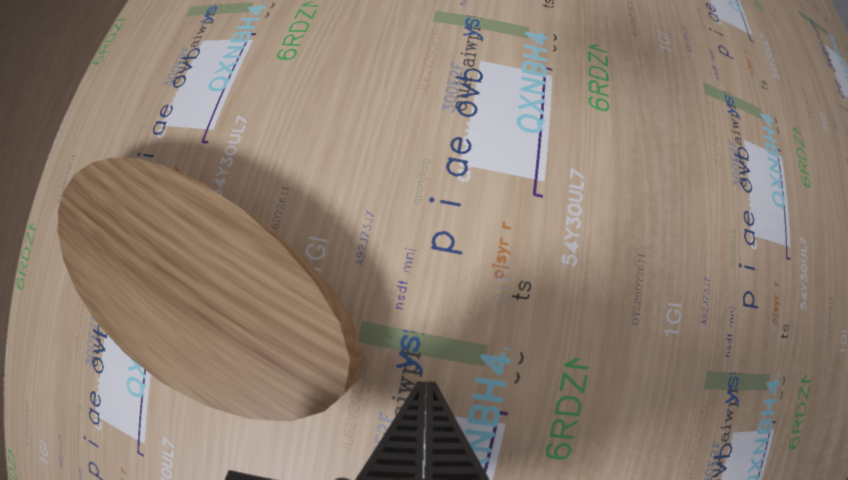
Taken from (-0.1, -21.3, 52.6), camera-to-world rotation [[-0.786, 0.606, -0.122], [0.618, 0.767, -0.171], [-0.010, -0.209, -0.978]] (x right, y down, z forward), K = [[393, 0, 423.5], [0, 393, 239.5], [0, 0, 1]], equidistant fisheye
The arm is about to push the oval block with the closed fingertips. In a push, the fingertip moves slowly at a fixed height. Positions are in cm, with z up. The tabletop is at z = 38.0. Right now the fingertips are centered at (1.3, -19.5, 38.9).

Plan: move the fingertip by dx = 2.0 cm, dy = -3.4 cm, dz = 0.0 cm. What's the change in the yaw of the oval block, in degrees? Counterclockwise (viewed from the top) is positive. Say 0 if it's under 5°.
0
